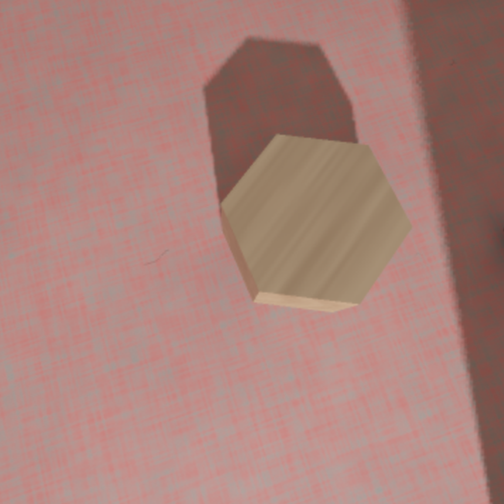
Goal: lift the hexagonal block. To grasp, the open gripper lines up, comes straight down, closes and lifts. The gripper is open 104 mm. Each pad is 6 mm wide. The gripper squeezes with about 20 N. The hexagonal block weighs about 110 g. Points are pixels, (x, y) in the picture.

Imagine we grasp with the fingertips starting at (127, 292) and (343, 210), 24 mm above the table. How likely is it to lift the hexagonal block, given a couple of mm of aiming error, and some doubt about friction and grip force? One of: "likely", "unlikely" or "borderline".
unlikely
